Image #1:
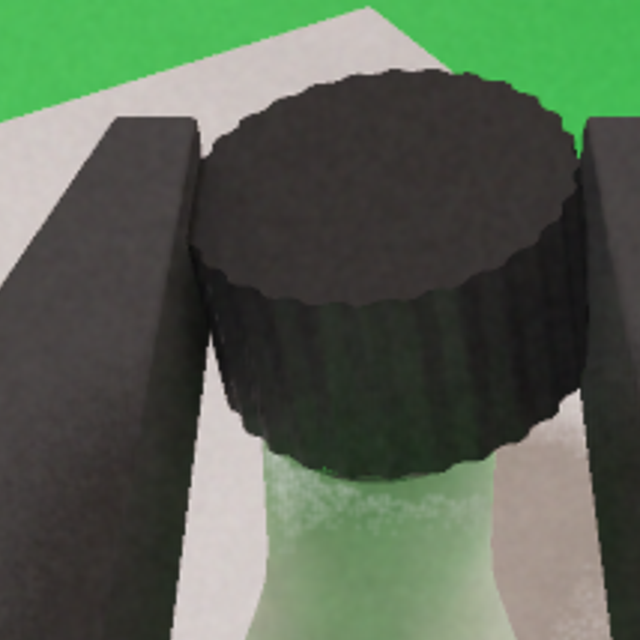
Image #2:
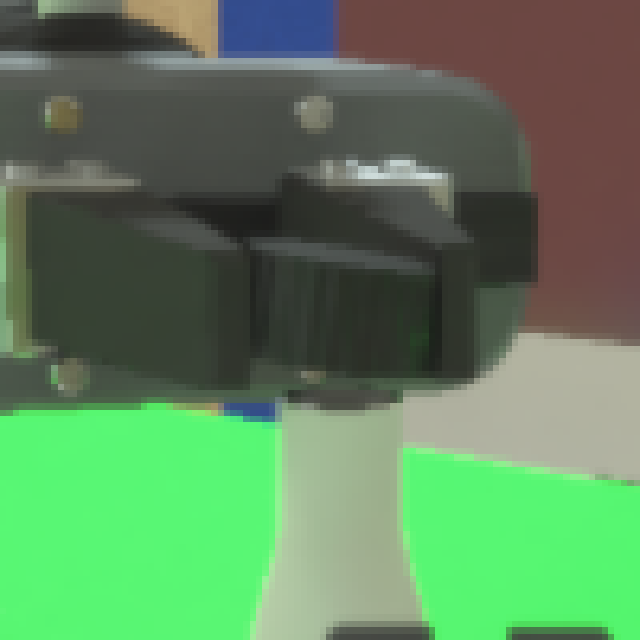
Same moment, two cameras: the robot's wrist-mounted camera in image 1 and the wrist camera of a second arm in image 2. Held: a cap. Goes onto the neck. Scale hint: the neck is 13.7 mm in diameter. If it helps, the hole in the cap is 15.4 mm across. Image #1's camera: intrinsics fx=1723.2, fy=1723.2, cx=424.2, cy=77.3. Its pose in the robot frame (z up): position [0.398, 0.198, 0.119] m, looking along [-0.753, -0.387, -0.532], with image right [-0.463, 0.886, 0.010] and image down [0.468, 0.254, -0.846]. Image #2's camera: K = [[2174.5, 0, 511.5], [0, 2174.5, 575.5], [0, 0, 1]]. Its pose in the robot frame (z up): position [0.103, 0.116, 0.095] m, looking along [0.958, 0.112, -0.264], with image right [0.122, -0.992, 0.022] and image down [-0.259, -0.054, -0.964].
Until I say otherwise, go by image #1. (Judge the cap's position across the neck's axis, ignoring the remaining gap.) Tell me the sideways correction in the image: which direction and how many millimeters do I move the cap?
Left, 1.6 mm
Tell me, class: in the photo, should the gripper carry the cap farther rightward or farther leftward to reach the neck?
It should carry it farther leftward.
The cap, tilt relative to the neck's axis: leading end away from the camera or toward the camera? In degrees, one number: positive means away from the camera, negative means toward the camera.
0
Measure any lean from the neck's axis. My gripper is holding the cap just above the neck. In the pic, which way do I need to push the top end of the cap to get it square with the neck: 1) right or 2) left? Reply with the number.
1
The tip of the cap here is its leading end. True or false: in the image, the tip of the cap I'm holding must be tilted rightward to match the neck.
False
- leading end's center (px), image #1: (407, 341)
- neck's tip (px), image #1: (378, 393)
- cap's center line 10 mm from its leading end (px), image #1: (382, 198)
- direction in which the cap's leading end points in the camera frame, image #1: [0.13, 0.84, 0.53]
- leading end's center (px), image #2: (326, 359)
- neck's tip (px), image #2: (341, 397)
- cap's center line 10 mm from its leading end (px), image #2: (338, 268)
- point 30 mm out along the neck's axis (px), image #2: (342, 117)
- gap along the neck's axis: 4.2 mm
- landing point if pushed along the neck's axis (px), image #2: (326, 397)
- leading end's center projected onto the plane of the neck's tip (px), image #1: (407, 396)
